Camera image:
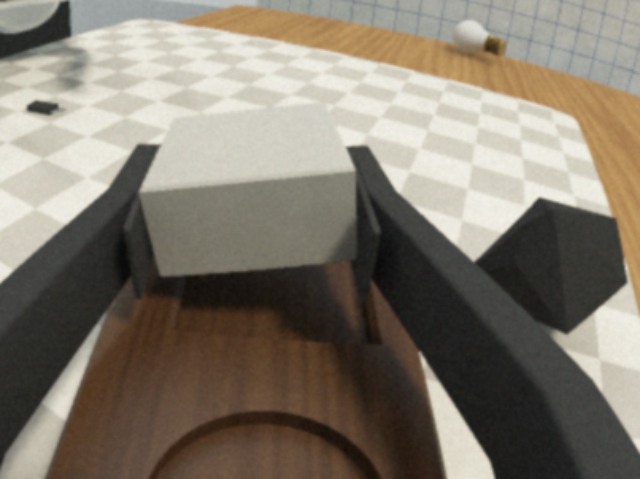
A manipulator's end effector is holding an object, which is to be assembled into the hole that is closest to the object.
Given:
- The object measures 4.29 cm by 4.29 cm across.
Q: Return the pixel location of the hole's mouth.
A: (277, 268)

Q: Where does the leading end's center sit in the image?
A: (257, 220)

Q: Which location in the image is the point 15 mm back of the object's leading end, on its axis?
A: (250, 167)

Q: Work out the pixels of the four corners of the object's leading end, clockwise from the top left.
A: (187, 189), (328, 175), (352, 260), (164, 276)

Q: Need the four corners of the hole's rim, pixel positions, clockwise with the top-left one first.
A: (201, 212), (352, 224), (374, 339), (173, 324)

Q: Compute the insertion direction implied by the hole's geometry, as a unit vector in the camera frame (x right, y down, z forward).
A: [-0.05, 0.88, 0.47]

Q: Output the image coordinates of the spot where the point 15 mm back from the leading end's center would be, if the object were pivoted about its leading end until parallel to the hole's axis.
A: (262, 168)

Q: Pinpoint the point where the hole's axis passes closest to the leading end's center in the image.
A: (281, 234)

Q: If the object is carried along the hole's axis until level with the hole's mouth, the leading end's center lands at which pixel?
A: (254, 254)

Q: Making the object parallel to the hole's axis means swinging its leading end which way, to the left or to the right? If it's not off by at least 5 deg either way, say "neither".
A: left

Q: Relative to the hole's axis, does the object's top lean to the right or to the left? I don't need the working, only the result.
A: left

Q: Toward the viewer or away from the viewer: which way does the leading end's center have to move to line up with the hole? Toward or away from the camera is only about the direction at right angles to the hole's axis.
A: toward

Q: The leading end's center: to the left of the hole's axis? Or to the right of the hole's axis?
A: left

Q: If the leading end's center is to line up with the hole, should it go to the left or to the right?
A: right

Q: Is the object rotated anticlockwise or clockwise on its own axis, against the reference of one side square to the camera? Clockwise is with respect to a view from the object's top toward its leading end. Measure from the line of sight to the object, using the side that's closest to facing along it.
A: clockwise

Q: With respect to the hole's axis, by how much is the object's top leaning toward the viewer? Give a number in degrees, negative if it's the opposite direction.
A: -2.5

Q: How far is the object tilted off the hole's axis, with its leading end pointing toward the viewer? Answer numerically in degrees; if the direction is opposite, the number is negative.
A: 2.5

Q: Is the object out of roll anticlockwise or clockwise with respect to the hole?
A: anticlockwise

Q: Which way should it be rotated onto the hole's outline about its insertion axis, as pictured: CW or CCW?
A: CW
